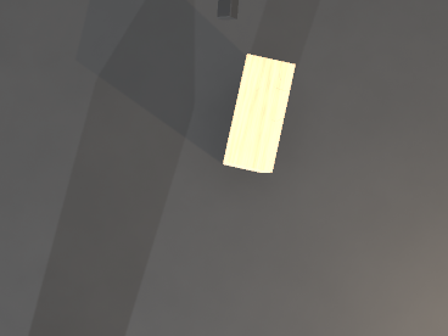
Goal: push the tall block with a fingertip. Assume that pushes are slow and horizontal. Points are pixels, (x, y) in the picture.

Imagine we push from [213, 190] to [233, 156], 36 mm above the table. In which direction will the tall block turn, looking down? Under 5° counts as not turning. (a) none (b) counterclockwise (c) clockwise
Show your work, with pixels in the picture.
In the picture, it goes mostly up.
The center of mass is at [255, 120].
The push's line passes through the center of mass.
Pushing up, through the center of mass, slides it with almost no turn.
Answer: a
